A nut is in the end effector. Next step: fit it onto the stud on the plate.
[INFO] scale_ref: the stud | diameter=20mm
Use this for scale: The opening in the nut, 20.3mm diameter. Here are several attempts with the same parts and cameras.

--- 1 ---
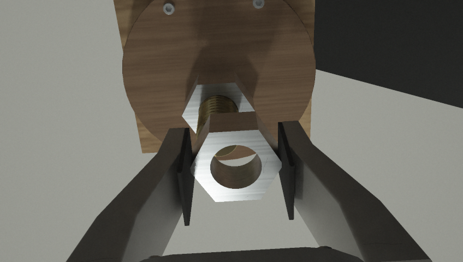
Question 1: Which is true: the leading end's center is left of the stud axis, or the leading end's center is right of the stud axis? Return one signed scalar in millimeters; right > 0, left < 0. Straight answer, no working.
7

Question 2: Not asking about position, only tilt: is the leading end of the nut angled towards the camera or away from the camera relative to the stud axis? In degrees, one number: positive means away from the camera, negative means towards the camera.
0

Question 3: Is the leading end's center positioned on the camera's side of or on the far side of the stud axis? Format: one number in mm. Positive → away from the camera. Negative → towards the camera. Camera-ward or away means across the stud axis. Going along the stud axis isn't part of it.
0

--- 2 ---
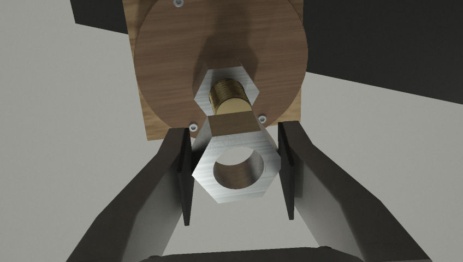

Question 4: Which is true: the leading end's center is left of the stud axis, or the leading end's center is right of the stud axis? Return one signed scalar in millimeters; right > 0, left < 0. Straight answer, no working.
-6

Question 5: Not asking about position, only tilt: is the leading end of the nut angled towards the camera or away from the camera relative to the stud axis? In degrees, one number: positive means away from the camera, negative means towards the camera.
-4

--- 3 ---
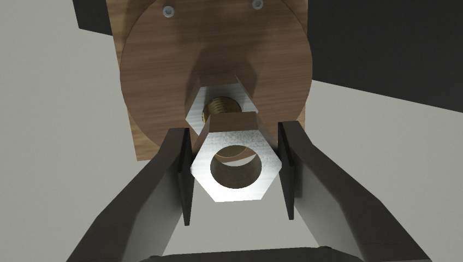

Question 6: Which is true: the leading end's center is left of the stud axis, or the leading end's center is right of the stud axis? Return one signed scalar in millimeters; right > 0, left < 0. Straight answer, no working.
2

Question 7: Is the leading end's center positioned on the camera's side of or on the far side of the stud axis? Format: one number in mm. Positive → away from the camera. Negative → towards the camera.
1
